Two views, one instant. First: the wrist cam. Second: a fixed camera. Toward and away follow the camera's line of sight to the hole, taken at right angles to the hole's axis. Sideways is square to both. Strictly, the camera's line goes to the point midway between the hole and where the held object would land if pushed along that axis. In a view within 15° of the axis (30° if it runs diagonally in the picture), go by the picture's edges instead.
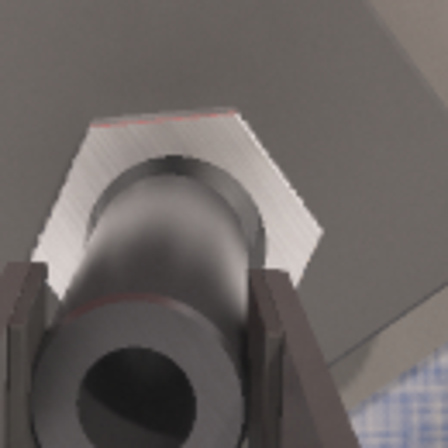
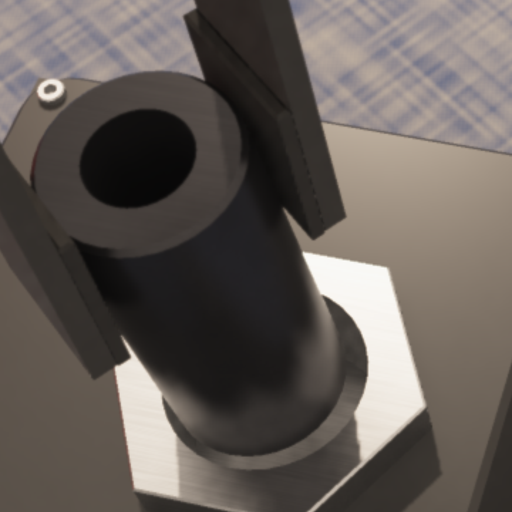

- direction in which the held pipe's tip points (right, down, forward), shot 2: [0.05, 0.50, 0.86]
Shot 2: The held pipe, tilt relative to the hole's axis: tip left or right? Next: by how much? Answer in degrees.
2° right
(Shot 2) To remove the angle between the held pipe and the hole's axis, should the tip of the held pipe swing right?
no
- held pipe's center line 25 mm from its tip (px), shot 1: [160, 296]
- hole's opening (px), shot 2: [265, 374]
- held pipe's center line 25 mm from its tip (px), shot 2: [219, 303]
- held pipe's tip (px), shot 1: [169, 251]
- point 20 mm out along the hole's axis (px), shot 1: [173, 278]
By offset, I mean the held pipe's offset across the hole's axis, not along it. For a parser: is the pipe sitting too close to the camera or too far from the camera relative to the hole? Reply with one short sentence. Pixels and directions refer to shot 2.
It is too close to the camera.
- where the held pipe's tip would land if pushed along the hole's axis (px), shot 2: [261, 379]
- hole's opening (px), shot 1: [175, 246]
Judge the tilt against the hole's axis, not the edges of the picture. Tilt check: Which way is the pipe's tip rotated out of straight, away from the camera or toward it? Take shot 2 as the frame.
The tip is rotated 2° away from the camera.
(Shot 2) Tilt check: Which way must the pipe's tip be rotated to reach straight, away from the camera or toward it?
The tip must be rotated 2° toward the camera.
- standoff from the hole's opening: 1.8 mm
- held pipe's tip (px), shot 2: [259, 374]
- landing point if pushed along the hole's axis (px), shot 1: [170, 248]
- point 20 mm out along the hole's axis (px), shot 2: [238, 313]
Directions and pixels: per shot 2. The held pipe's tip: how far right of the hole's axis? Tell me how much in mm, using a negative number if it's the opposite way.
-0.9
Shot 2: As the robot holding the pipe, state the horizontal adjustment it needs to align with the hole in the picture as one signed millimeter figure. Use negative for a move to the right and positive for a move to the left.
-0.9 mm
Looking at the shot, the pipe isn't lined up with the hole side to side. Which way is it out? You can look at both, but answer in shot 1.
Left
